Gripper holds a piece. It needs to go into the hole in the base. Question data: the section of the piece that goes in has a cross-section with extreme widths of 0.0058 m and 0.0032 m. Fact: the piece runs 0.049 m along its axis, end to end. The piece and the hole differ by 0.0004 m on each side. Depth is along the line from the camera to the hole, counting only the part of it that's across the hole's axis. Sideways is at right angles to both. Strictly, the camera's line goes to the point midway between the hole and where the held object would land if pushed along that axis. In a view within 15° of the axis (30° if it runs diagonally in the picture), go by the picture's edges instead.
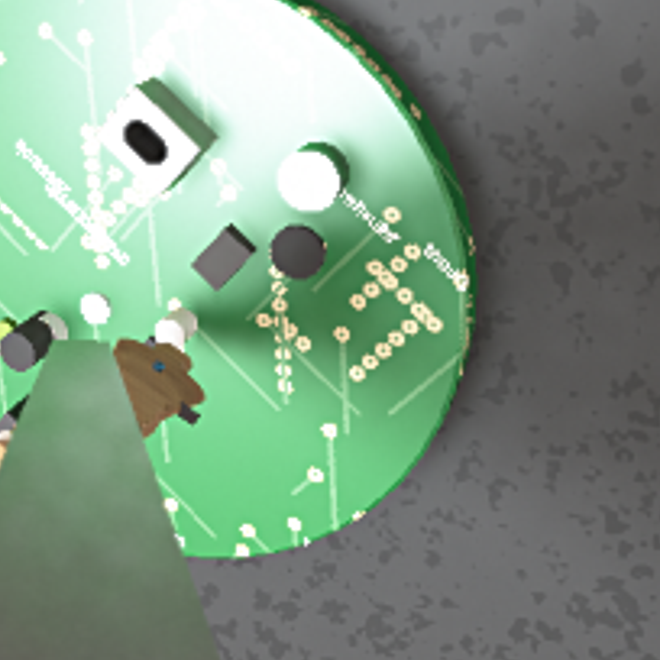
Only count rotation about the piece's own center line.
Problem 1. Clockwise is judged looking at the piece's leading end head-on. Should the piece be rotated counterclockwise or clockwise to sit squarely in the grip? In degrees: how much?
24 deg clockwise
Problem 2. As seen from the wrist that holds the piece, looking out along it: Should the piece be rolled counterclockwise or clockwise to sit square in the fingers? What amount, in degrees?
24 deg counterclockwise
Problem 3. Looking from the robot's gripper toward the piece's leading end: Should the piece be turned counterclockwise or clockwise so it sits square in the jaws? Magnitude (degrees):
24 deg counterclockwise
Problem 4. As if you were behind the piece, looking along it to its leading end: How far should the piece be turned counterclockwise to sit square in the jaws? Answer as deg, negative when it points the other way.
+24
